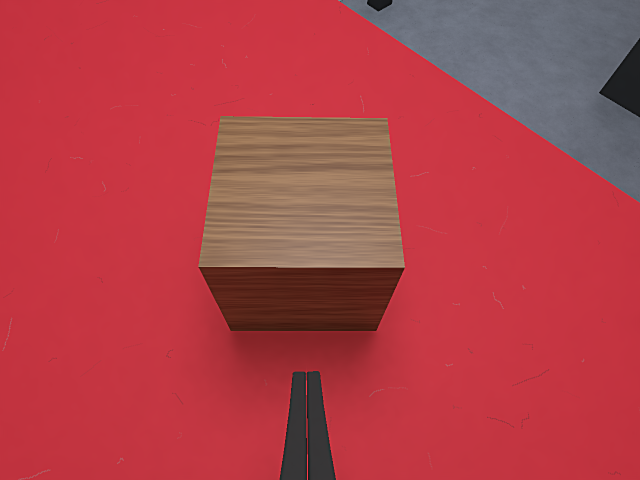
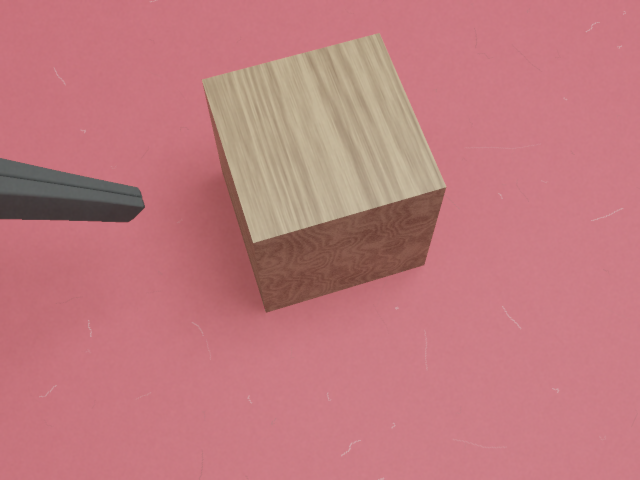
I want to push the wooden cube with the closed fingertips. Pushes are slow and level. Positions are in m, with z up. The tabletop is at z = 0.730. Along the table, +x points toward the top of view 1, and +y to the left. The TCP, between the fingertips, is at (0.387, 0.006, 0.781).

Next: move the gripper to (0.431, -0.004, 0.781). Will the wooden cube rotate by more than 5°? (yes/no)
yes

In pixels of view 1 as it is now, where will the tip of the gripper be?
(338, 248)

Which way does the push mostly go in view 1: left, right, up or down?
up

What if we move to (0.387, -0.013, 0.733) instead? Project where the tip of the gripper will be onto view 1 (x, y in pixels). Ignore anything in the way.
(356, 408)
